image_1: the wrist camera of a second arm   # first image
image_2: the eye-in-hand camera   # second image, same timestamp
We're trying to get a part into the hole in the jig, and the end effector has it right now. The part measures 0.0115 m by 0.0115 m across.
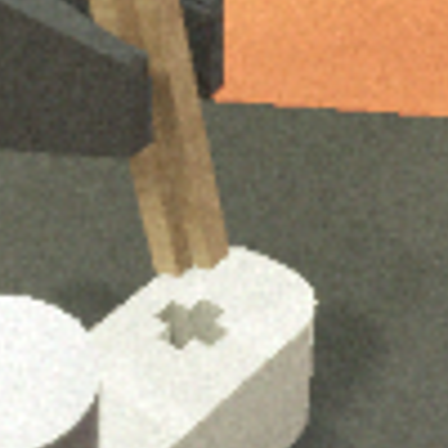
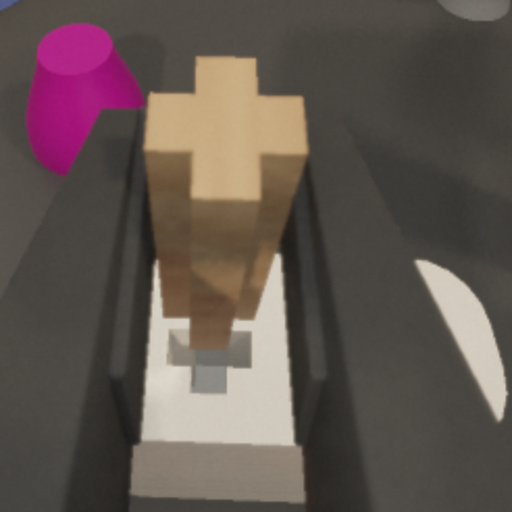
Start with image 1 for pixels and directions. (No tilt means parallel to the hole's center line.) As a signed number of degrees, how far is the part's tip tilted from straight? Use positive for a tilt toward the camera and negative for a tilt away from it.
+6°

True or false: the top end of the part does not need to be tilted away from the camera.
True

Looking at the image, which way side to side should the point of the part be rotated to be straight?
Left
